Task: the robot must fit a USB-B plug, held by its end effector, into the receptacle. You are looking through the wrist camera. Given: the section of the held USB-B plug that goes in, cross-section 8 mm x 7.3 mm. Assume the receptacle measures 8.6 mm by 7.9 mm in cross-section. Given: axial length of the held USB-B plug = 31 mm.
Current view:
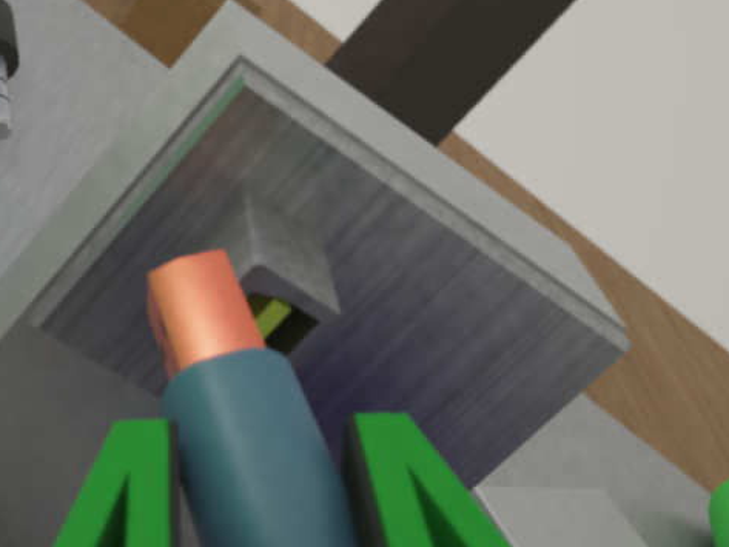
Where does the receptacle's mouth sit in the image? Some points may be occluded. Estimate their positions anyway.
(263, 330)
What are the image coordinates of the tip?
(184, 283)
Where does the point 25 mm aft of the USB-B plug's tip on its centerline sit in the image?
(277, 530)
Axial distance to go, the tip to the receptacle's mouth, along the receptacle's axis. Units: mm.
4.0 mm
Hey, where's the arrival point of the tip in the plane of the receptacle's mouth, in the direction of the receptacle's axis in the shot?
(183, 260)
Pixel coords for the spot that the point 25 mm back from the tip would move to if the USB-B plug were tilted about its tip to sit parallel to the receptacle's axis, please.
(191, 486)
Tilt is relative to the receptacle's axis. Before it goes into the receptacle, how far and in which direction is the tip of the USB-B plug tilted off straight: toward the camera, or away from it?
17° toward the camera
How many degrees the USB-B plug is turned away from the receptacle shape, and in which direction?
38° counterclockwise
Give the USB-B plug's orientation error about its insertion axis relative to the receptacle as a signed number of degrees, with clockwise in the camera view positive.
-38°
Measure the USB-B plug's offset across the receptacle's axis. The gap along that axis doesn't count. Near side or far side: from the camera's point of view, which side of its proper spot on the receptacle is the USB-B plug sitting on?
Near side
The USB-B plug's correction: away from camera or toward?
Away from the camera.
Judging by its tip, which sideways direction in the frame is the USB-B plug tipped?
Left
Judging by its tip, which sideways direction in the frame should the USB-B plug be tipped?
Right
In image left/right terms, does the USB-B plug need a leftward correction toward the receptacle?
No
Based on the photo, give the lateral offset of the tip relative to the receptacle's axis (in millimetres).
12.0 mm
